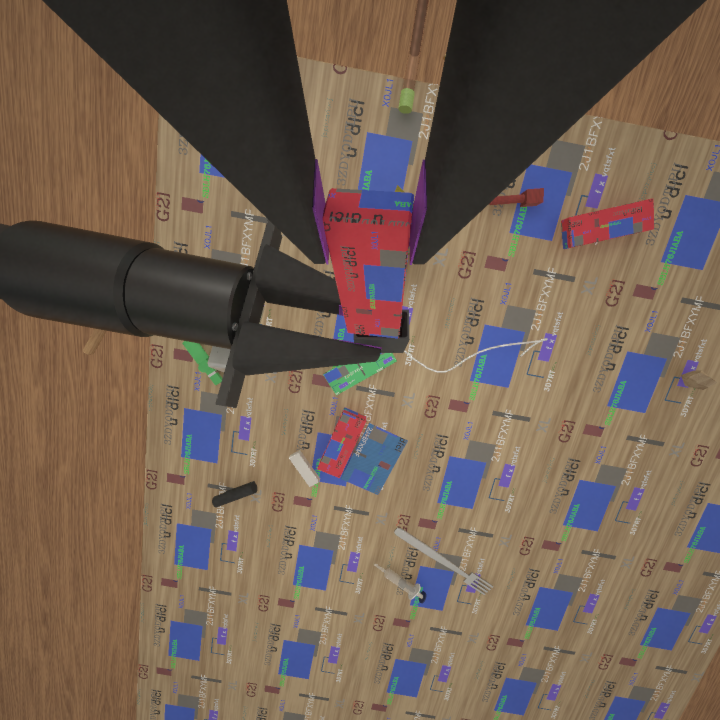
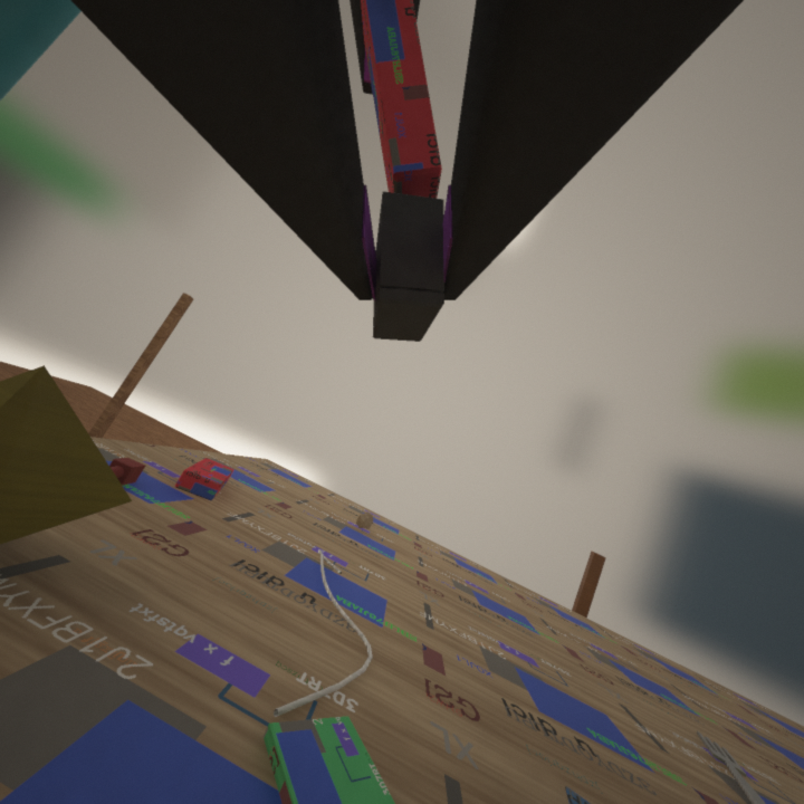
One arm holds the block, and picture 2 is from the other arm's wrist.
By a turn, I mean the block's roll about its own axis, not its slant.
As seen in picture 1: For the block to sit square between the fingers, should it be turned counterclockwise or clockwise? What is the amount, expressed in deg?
Counterclockwise, 8°

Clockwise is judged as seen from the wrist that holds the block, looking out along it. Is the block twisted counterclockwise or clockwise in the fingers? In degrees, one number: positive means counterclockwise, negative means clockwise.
-8
